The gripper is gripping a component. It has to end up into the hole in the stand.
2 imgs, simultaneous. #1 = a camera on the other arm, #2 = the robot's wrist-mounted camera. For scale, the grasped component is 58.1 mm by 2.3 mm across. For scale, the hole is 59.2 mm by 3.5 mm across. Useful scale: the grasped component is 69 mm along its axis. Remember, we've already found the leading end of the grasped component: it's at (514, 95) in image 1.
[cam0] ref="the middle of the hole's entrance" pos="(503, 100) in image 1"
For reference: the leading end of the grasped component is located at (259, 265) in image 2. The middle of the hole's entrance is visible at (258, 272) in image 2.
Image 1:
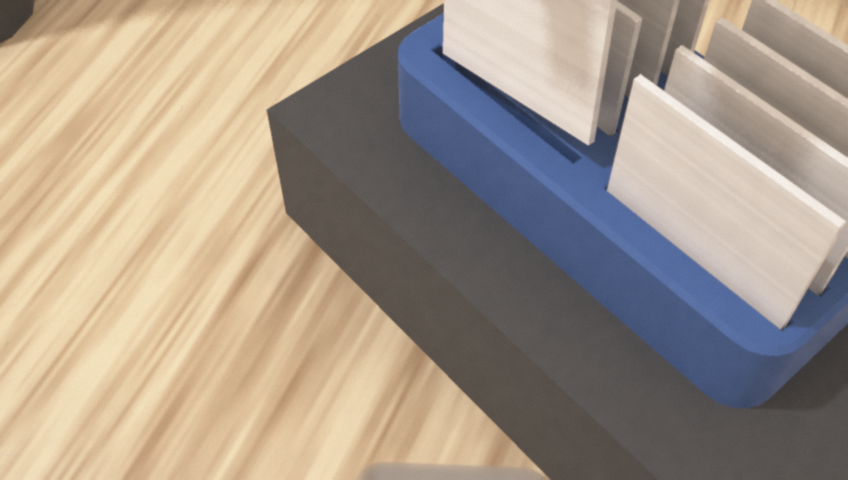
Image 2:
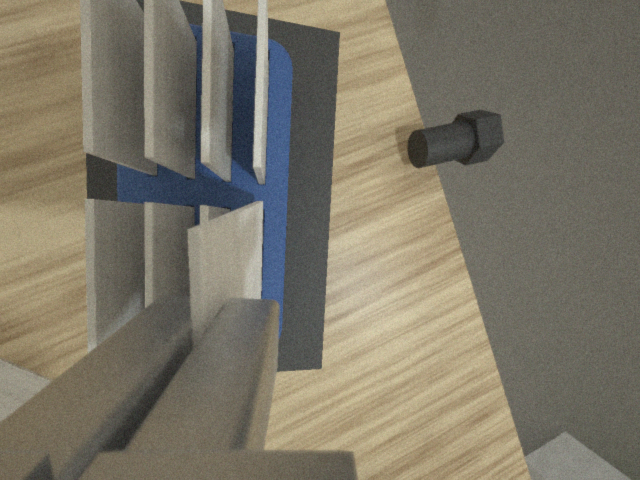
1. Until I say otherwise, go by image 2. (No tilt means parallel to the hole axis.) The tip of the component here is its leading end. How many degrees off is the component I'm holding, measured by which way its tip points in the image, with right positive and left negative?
8°
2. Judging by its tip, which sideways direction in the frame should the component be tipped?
Left
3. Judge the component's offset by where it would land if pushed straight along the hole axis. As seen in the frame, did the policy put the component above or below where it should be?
Above
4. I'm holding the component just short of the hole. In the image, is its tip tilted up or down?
Up
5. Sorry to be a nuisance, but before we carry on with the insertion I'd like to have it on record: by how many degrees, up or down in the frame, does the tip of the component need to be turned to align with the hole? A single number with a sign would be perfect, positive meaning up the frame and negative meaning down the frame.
-7°
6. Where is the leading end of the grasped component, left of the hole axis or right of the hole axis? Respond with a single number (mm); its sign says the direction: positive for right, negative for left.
0.8
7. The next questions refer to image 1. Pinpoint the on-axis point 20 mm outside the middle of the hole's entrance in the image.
(508, 50)
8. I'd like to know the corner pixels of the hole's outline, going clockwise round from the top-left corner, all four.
(432, 49), (440, 44), (582, 156), (573, 162)
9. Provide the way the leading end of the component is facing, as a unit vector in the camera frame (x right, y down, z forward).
[0.00, 0.72, 0.69]
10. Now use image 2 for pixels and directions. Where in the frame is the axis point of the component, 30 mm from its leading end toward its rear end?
(243, 292)
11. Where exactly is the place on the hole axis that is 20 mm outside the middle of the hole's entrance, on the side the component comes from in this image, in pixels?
(256, 282)
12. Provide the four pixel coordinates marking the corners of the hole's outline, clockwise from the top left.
(256, 209), (264, 209), (259, 332), (252, 332)
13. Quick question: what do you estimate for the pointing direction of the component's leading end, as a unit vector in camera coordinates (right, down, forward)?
[-0.06, -0.22, 0.97]
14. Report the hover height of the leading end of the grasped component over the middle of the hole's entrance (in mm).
5.9 mm
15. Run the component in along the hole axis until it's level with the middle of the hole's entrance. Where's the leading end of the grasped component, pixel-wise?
(259, 263)
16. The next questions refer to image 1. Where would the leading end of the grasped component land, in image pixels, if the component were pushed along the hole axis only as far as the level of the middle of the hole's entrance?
(512, 109)
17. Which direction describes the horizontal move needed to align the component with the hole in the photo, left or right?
Left
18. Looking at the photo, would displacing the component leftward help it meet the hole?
Yes
